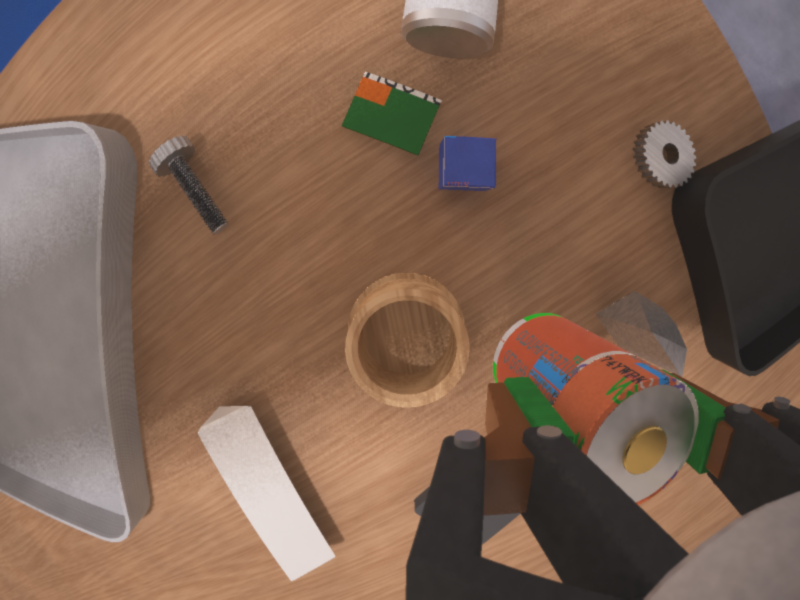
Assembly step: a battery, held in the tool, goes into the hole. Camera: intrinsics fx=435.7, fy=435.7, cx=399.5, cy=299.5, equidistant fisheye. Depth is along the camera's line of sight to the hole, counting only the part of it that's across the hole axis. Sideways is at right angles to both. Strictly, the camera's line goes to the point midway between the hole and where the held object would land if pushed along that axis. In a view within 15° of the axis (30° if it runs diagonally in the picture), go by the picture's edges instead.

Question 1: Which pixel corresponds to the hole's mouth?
(407, 350)
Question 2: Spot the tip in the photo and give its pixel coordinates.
(539, 361)
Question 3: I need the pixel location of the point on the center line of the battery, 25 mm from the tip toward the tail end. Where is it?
(572, 388)
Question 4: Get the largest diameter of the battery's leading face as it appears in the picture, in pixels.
99
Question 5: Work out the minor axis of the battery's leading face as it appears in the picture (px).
84
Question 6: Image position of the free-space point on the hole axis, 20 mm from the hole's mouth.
(408, 371)
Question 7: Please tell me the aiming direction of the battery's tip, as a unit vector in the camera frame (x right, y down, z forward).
[-0.09, -0.19, 0.98]
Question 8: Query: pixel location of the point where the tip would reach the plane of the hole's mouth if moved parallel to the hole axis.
(530, 351)
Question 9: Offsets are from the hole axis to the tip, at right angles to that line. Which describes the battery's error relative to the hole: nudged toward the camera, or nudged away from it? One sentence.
It's nudged away from the camera.
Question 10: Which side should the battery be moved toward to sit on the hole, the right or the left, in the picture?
left
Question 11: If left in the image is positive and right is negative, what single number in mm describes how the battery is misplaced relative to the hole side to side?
-38.2 mm
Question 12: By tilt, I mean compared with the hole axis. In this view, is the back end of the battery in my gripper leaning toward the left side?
No
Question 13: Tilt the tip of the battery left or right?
Right
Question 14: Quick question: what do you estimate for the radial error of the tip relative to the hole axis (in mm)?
43.7
